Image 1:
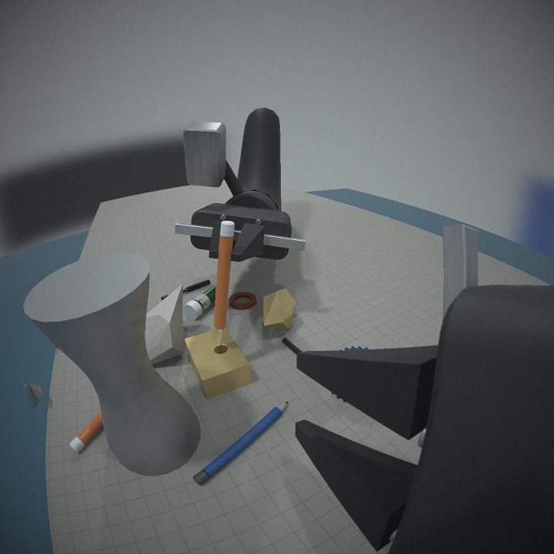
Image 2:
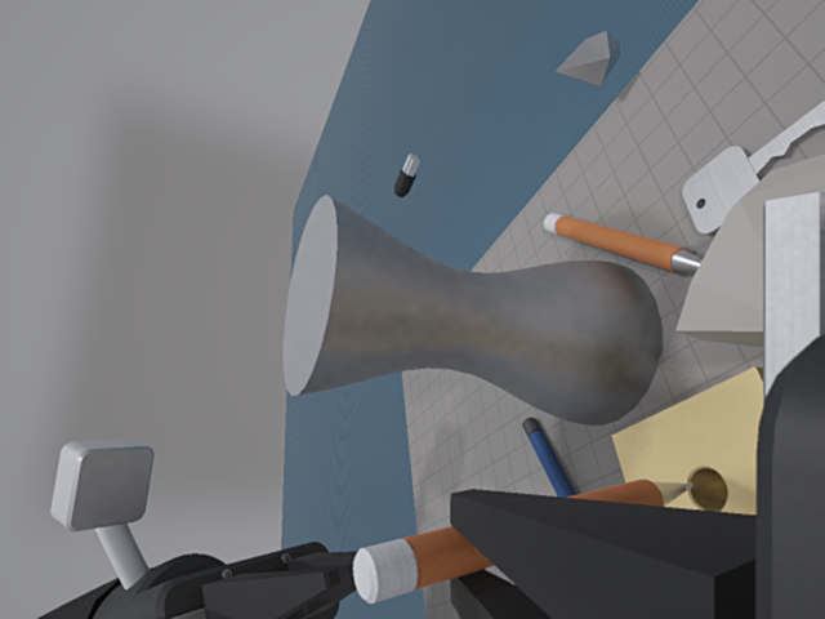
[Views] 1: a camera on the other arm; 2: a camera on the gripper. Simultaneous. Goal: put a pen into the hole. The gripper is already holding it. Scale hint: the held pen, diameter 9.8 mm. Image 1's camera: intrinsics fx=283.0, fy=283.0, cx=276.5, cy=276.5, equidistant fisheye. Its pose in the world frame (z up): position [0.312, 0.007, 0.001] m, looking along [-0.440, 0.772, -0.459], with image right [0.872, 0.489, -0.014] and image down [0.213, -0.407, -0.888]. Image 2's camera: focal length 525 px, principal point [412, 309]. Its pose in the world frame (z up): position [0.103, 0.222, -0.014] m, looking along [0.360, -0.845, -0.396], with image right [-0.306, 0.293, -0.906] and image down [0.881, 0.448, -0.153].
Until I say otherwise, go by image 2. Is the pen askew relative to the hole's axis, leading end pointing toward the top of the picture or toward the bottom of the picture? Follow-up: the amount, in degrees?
10.2 deg up

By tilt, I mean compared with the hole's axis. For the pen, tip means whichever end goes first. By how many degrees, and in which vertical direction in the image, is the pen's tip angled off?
10.2° up

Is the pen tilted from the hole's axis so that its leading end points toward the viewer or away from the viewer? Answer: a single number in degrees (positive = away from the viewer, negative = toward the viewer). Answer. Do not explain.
3.8

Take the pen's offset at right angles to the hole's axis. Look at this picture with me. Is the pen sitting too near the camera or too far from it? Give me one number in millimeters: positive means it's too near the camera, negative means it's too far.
-1 mm
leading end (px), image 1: [218, 345]
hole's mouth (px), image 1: [220, 348]
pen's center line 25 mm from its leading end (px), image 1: [220, 321]
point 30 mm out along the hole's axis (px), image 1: [216, 321]
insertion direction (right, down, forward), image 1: [0.01, 0.89, 0.46]
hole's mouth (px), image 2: [706, 489]
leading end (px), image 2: [691, 484]
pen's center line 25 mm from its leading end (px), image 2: [635, 500]
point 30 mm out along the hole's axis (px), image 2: [631, 487]
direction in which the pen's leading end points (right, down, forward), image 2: [0.87, 0.00, 0.50]
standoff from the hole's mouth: 5 mm
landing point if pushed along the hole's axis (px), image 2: [702, 485]
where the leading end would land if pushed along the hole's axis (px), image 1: [219, 349]

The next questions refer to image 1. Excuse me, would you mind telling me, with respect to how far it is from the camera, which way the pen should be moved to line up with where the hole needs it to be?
Farther from the camera

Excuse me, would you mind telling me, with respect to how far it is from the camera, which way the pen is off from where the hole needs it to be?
Too near the camera

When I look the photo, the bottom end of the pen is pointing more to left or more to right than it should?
left
